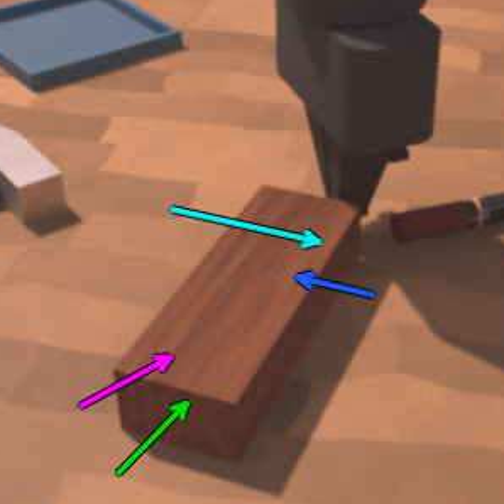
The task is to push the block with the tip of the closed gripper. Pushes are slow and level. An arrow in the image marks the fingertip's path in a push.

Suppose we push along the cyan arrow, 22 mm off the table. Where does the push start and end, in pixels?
From (172, 209) to (318, 241)

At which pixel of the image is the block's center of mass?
(252, 307)

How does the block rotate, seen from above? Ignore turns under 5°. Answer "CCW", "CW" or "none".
CW
